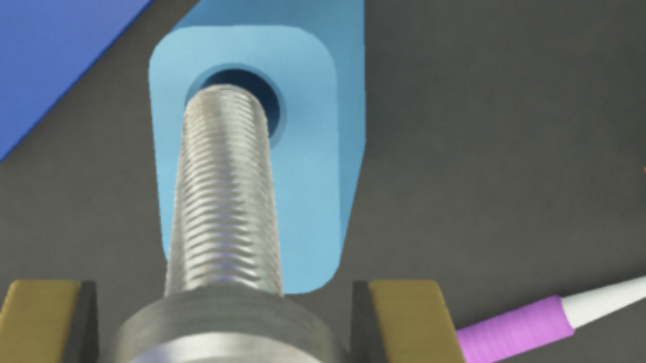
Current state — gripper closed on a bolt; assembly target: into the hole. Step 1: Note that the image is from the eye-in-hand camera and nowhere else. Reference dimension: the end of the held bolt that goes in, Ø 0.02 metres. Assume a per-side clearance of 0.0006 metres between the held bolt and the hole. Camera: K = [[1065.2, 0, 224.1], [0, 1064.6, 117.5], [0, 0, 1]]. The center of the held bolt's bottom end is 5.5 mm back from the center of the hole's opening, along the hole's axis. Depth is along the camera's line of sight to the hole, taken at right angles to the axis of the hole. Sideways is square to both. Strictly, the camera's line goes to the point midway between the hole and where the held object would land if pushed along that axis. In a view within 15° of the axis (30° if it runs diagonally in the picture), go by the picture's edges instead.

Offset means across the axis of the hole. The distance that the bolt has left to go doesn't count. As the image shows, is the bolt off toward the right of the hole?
No
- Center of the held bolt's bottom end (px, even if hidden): (224, 122)
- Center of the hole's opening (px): (235, 113)
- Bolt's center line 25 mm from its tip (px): (224, 165)
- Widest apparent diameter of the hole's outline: 88 px
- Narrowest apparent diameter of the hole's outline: 81 px
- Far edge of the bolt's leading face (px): (206, 153)
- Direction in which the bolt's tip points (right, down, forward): [0.00, -0.36, 0.93]
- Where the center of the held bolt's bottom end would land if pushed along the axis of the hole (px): (229, 114)
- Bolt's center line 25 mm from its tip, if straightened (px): (201, 160)
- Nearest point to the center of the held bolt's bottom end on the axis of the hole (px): (230, 120)
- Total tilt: 12 deg
